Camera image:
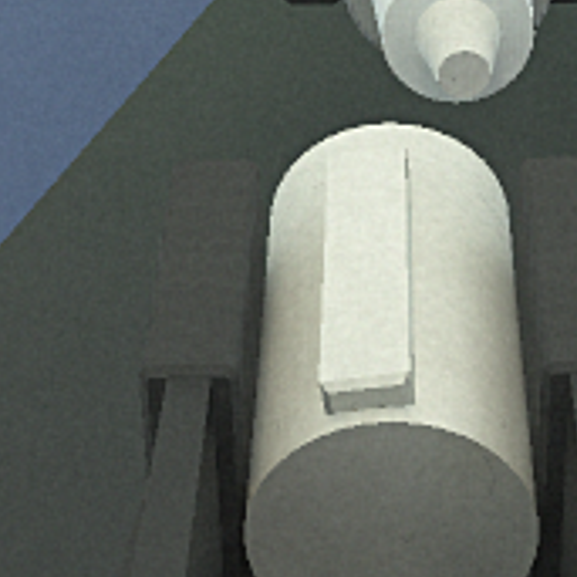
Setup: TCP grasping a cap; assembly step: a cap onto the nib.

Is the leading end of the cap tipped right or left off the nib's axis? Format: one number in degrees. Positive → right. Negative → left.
2
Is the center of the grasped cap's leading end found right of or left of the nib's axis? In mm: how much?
7 mm left
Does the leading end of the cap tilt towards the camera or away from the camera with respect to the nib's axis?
Towards
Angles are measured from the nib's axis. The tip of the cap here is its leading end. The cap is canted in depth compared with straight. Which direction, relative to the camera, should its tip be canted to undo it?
Away from the camera
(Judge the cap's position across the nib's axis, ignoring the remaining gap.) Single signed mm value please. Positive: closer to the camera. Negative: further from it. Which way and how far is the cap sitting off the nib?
1
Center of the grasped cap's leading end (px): [389, 223]
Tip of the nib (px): [464, 74]
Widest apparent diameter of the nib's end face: 53 px
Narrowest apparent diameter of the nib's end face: 47 px
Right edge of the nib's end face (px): [490, 71]
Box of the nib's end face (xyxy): [438, 51, 490, 97]
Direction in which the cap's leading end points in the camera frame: [-0.02, -0.50, 0.87]
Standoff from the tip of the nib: 25 mm
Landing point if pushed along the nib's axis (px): [379, 74]
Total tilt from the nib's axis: 4°
